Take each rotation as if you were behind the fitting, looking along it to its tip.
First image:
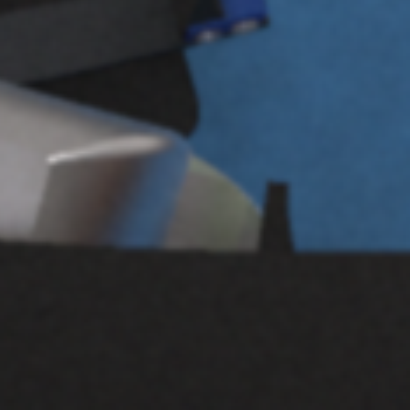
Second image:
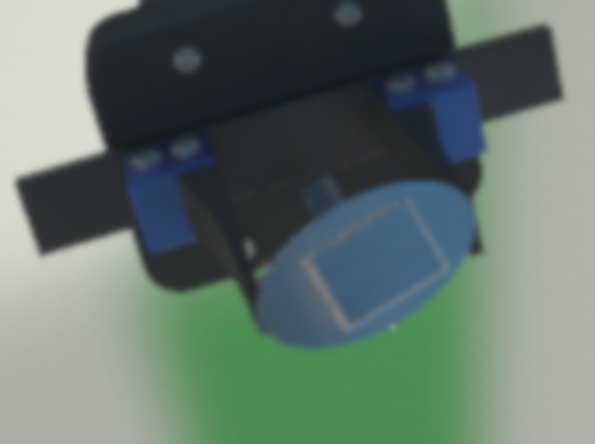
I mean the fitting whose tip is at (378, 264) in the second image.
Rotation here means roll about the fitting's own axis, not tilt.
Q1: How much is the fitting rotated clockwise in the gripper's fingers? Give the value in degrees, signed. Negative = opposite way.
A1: 14
